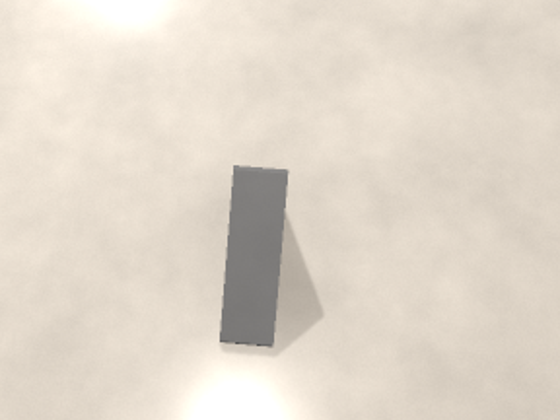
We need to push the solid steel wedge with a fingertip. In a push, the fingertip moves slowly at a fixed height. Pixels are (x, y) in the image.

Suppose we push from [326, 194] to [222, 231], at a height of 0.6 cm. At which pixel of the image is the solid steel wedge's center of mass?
[254, 240]

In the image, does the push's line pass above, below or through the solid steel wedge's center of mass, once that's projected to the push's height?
Above it

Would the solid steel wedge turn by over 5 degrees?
Yes
